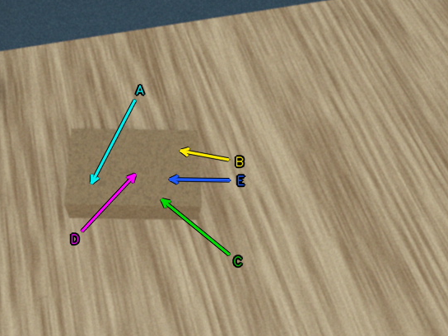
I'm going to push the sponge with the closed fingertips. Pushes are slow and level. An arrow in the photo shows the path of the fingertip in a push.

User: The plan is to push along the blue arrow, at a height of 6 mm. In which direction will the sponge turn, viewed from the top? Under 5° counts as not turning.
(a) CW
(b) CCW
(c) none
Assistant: c
